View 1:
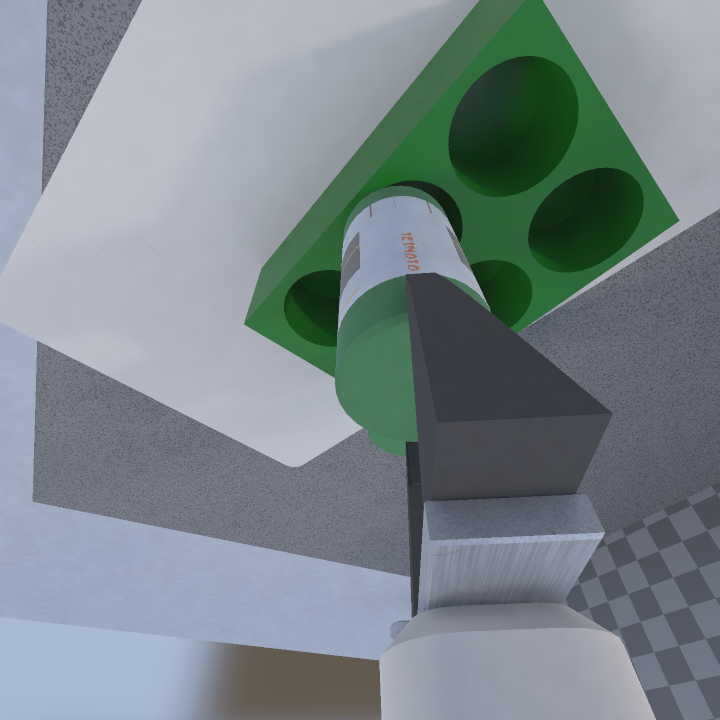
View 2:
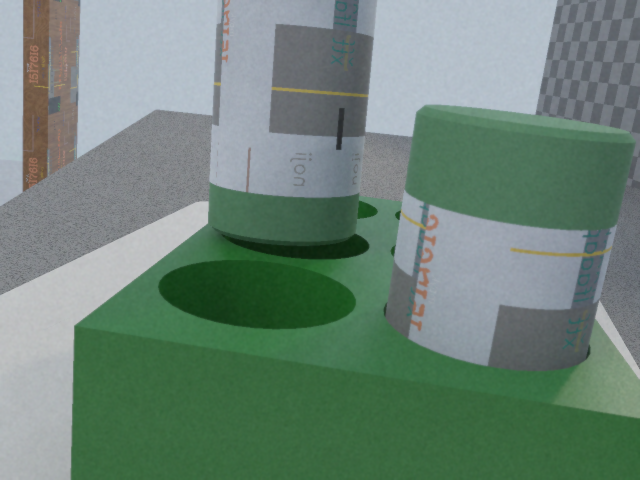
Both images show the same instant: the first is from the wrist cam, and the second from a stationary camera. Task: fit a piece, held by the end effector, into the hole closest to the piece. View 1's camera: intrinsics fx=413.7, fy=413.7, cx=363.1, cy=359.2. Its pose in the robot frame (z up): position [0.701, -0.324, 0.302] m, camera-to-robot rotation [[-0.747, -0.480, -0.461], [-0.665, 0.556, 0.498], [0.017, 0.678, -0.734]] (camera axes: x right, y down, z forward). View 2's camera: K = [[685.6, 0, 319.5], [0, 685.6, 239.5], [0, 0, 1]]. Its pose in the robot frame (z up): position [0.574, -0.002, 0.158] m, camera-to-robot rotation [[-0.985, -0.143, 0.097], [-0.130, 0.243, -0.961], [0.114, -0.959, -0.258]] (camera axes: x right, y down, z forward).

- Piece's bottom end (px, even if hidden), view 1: (396, 239)
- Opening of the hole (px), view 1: (408, 235)
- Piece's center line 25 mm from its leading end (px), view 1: (399, 259)
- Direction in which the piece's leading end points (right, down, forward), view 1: [-0.01, -0.63, 0.77]
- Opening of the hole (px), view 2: (295, 236)
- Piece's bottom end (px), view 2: (282, 229)
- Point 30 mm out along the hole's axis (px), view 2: (303, 162)
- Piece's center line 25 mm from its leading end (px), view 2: (286, 166)
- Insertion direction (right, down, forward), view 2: [-0.11, 0.96, 0.26]
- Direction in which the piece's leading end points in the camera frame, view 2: [-0.08, 0.97, 0.21]
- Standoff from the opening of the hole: 3.4 mm
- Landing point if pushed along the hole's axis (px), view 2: (281, 237)
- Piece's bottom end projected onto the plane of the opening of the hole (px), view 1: (395, 236)
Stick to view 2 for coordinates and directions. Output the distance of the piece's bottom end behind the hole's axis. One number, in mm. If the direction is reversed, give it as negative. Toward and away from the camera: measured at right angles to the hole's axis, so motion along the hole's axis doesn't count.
-4.2
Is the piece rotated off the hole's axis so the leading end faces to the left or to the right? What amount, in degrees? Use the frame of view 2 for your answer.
Right, 2°
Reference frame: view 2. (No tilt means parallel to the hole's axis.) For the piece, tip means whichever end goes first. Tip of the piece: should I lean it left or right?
Left.
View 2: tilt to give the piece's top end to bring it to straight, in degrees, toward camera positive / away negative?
+3°
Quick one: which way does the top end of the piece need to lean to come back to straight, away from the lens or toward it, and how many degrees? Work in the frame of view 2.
Toward the lens, 3°
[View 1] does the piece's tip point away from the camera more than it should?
yes
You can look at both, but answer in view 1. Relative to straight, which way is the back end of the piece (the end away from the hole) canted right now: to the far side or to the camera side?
Camera side
